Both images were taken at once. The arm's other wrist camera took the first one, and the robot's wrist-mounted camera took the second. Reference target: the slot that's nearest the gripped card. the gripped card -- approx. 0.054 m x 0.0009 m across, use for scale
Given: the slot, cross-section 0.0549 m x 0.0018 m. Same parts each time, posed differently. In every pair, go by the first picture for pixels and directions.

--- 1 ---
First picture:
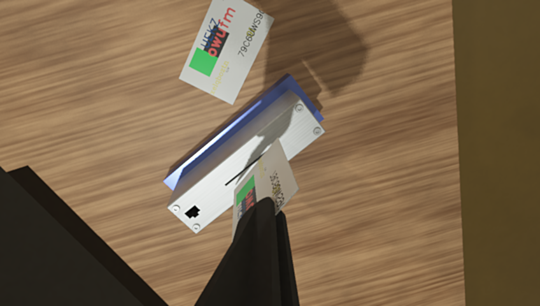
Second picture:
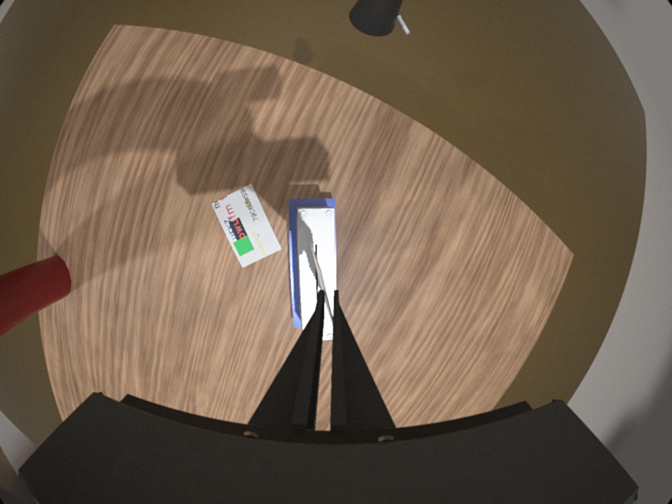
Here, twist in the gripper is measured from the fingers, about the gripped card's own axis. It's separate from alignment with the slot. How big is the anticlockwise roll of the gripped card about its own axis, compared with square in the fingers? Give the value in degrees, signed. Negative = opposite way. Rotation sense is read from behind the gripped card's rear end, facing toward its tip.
11.9

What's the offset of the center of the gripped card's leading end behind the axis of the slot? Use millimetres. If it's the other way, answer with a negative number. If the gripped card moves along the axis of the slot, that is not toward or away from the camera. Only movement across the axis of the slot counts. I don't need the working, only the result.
-1.6

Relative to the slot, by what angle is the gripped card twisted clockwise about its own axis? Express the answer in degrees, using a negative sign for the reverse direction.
-12.0

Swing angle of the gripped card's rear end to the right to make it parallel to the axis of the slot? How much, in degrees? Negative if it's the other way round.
1.0

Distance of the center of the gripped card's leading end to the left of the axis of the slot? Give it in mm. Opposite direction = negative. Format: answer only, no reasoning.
-3.0

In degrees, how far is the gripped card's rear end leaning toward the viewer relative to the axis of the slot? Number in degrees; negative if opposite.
-0.2
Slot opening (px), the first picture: [251, 164]
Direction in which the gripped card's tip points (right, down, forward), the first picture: [-0.09, -0.33, 0.94]
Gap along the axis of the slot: 6.1 mm

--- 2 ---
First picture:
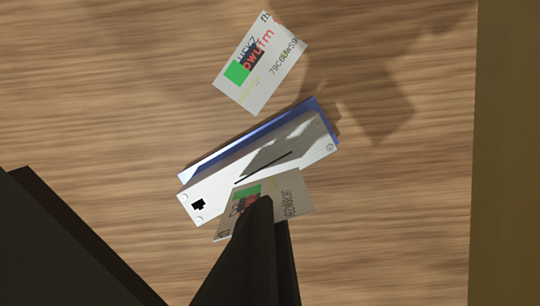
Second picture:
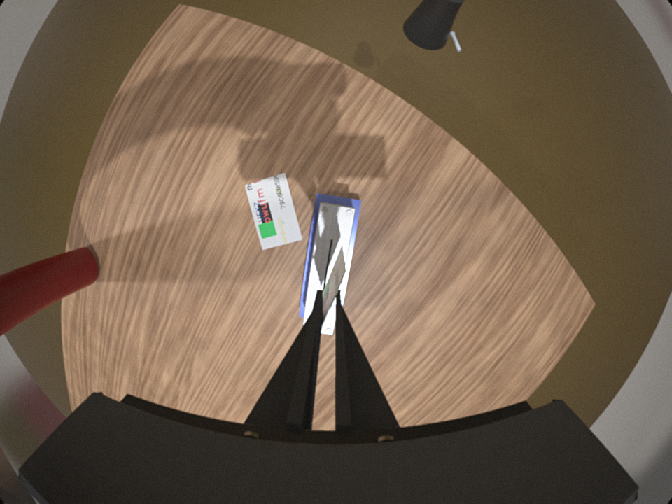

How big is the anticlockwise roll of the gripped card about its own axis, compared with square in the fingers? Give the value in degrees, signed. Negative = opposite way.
-21.1

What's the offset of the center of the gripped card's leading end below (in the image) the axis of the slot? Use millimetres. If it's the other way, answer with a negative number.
3.7

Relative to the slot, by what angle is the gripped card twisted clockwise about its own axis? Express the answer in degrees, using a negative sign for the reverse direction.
11.8

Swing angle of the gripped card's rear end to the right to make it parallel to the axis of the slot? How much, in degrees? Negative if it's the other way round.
0.0

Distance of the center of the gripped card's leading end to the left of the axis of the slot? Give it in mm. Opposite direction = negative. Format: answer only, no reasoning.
-2.3

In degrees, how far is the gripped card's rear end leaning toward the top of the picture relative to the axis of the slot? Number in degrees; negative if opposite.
0.0
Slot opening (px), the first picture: [262, 167]
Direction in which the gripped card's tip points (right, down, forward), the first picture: [0.00, -0.20, 0.98]

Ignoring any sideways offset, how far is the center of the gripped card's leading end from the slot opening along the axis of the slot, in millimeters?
Hard to tell at this size: about 5 to 32 mm. A closer look would help.

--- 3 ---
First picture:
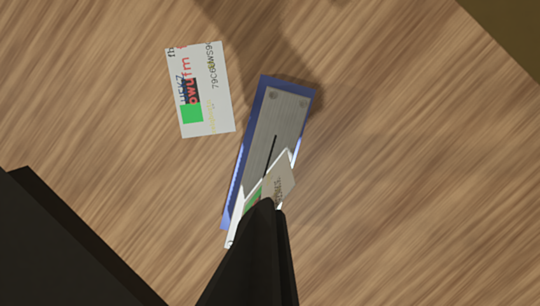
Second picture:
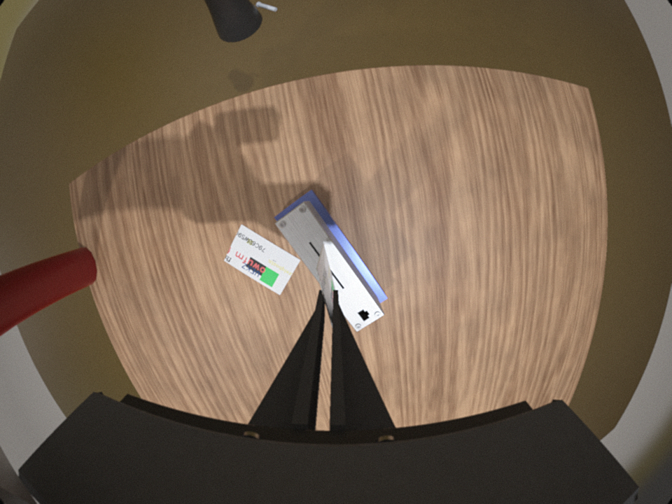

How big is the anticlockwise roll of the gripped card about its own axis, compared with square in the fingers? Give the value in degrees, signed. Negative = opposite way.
13.6

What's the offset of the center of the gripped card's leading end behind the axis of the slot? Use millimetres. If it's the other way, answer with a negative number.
5.5

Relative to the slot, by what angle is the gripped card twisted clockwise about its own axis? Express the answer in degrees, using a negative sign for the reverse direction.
21.4

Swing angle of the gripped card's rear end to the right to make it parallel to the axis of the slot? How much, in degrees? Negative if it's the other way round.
0.0

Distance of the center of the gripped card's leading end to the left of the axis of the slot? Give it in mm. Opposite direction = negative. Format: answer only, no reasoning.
0.8

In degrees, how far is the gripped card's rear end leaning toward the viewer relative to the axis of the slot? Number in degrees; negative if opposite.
0.0
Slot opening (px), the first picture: [266, 168]
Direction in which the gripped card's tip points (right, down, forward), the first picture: [0.00, -0.21, 0.98]

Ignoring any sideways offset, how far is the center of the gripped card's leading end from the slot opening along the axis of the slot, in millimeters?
Hard to tell at this size: about 0 to 19 mm. A closer look would help.

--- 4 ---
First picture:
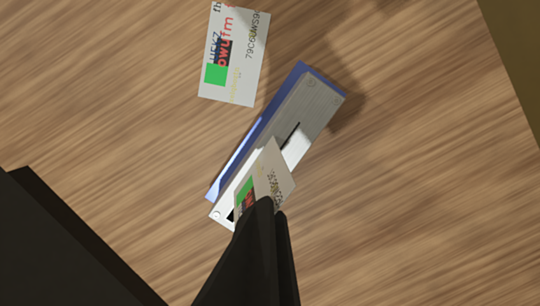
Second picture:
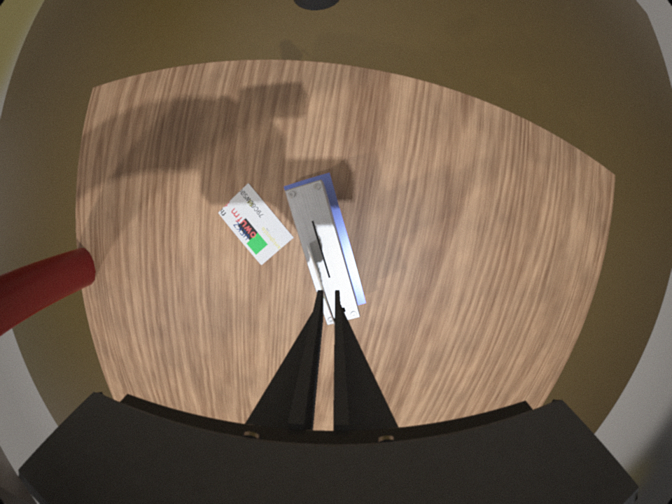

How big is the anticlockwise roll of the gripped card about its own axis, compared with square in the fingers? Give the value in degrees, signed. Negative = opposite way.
16.4

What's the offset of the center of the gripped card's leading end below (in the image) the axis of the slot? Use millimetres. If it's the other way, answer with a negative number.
9.3

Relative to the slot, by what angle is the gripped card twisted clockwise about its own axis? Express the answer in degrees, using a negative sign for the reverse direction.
-0.5

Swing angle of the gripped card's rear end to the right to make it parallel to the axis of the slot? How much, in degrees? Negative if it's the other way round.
-7.0

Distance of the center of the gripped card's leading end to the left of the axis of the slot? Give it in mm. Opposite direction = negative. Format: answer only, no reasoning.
19.5

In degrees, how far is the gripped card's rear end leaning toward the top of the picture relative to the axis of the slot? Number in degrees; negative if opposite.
-7.5
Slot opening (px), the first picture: [278, 151]
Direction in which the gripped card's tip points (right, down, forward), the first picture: [-0.12, -0.33, 0.94]

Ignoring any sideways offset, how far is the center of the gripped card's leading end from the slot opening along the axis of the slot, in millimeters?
Hard to tell at this size: about 0 to 16 mm. A closer look would help.
